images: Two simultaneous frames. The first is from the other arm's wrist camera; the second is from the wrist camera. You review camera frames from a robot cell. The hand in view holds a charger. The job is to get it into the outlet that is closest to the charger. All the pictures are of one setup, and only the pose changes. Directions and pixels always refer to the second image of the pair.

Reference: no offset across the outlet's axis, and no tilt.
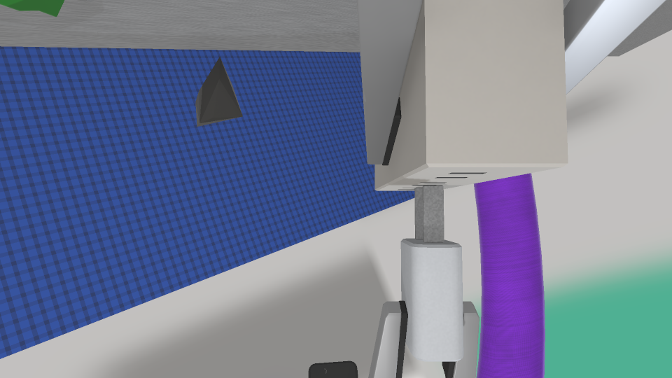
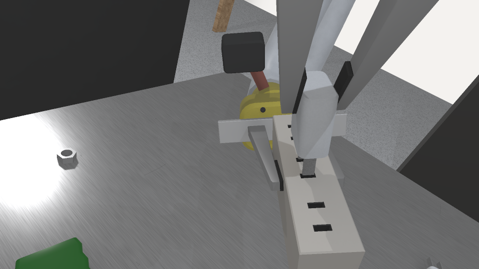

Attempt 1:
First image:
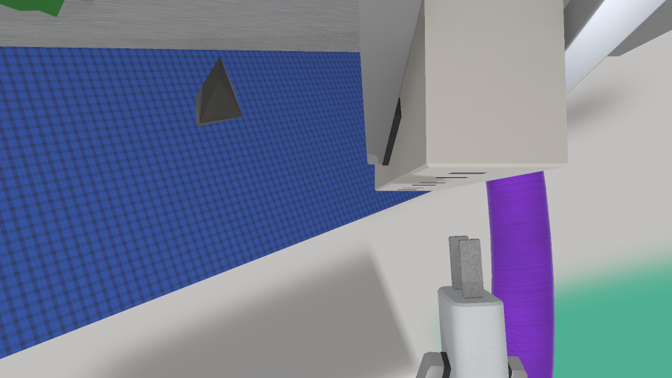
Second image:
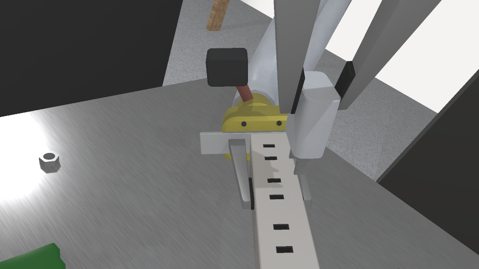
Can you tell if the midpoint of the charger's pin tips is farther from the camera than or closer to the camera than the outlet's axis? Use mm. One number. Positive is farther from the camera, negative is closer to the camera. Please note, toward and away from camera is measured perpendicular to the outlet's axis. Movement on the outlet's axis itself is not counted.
+3.9
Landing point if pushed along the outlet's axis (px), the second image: (293, 186)
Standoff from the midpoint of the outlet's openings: 17.6 mm

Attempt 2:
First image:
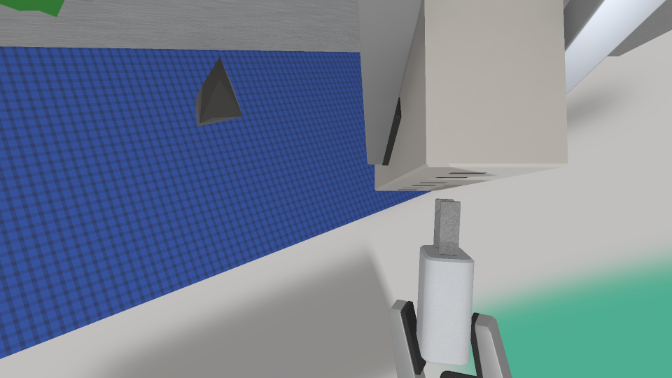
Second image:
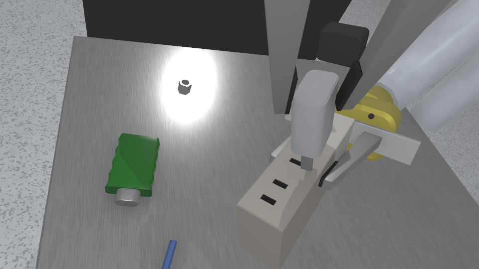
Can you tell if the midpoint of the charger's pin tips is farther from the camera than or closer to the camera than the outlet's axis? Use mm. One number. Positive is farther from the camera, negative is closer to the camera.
-8.6
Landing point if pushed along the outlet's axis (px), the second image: (309, 167)
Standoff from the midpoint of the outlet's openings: 5.1 mm
